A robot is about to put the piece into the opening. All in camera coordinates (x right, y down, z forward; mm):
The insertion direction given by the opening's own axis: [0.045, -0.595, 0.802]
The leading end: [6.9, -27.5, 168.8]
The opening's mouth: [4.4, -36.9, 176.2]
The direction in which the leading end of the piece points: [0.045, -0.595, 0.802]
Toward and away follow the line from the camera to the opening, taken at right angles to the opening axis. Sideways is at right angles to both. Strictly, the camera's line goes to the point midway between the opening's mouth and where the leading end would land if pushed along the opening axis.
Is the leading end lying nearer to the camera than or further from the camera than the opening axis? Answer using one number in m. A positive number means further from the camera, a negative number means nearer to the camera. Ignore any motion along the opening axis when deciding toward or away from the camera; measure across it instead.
+0.0031

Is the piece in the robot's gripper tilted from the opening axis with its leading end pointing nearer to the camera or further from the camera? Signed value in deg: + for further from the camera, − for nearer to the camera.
0

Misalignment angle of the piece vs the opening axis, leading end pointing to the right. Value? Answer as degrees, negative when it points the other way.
0

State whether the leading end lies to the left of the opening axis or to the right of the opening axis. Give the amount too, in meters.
right, 0.0031 m
